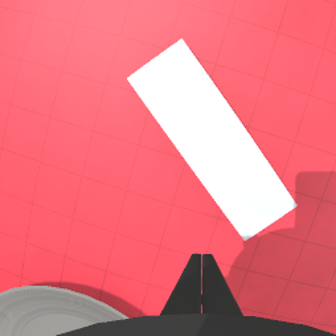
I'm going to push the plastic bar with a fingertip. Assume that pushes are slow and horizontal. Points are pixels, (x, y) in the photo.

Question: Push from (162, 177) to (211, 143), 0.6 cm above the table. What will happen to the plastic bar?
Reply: It slides along with almost no turn.
